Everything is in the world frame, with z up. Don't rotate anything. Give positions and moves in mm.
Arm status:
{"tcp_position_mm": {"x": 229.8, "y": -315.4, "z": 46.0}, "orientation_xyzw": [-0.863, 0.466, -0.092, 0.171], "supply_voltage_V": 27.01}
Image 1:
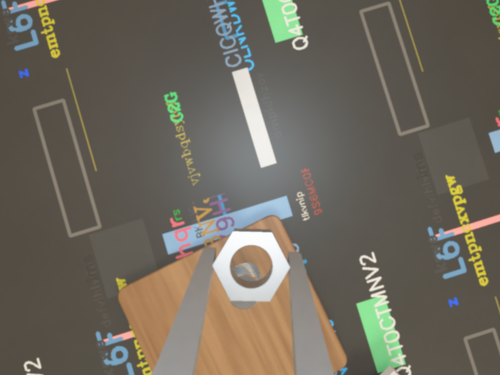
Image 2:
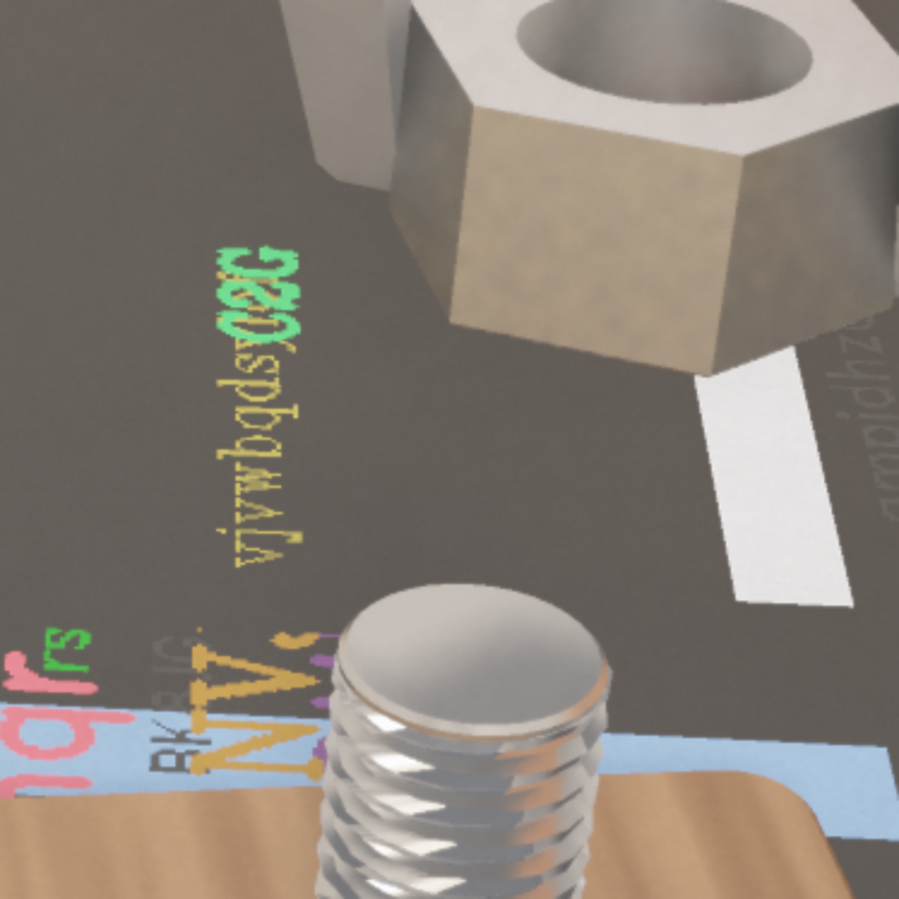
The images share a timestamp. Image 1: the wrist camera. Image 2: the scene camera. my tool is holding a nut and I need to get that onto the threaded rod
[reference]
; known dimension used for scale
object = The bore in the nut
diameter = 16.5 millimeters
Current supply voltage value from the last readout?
27.01 V
